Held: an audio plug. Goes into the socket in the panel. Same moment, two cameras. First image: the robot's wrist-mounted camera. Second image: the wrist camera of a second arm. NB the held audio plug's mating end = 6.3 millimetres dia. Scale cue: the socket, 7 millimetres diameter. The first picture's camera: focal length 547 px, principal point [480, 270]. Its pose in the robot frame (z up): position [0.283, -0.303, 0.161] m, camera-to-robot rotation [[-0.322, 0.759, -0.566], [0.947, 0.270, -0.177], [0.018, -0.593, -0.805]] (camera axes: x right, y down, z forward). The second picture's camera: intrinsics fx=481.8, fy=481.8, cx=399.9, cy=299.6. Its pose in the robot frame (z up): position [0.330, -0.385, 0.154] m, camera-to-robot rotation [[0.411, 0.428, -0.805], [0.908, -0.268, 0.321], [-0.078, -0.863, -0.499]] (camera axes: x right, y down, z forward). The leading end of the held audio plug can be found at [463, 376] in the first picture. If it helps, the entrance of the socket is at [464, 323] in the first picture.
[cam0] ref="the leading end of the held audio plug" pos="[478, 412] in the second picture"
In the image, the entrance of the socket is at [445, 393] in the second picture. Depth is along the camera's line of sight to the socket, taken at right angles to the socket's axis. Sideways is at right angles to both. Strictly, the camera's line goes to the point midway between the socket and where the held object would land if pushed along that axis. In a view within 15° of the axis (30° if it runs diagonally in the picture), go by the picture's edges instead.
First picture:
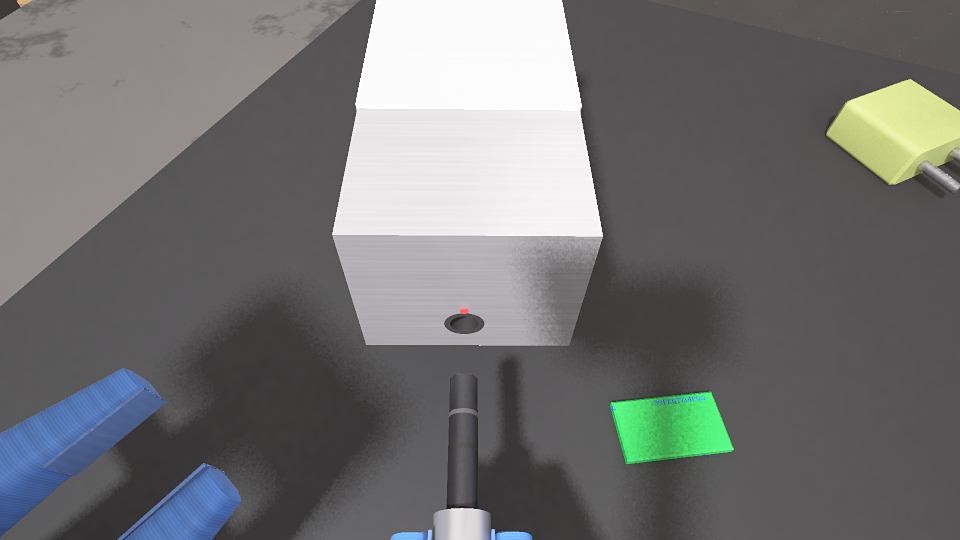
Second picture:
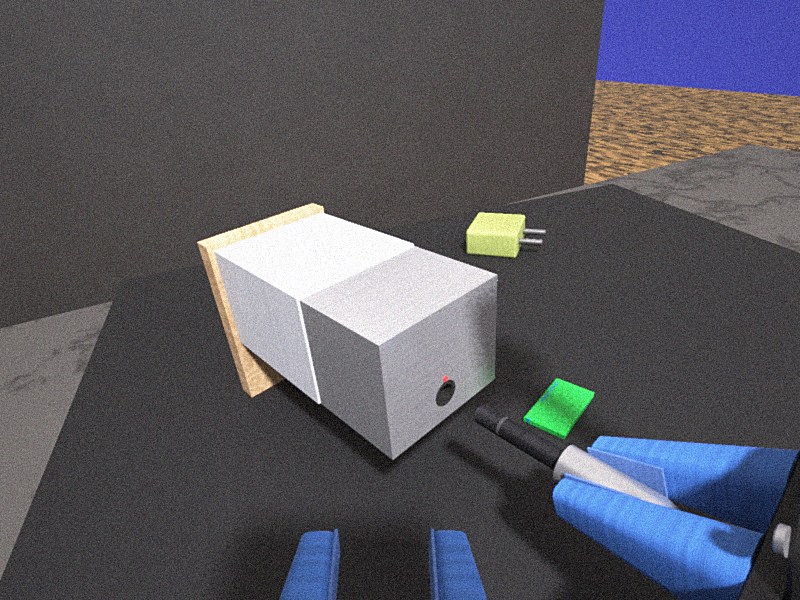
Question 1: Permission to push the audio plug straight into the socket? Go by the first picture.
Yes. It's lined up and straight, so push it straight in.
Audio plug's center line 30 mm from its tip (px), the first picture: [462, 515]
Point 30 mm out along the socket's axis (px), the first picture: [463, 444]
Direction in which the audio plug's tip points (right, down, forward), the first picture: [-0.01, -0.81, 0.59]
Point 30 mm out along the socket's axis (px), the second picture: [521, 437]
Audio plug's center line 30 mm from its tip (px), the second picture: [563, 463]
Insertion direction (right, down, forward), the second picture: [-0.69, -0.32, 0.65]
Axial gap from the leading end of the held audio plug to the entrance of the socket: 14.1 mm
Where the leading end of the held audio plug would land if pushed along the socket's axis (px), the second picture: [445, 393]
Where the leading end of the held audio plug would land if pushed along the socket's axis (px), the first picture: [464, 323]
